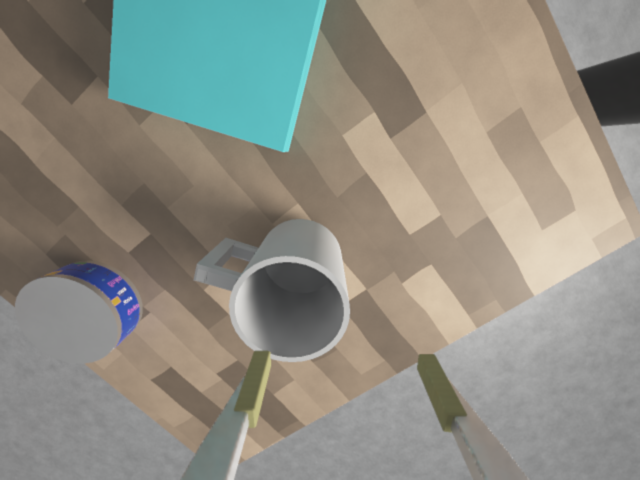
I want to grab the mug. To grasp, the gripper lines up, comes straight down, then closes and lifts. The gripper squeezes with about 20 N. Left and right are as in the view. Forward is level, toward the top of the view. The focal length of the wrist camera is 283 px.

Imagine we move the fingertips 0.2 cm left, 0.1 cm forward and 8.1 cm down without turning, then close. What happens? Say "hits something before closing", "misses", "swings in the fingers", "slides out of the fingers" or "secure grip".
secure grip

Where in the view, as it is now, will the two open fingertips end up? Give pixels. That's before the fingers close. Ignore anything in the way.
(288, 276) and (378, 278)

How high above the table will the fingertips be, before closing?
5.6 cm

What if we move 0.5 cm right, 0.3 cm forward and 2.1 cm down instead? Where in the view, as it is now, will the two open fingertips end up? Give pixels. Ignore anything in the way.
(287, 324) and (414, 326)

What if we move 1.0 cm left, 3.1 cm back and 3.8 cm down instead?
(268, 355) and (375, 357)
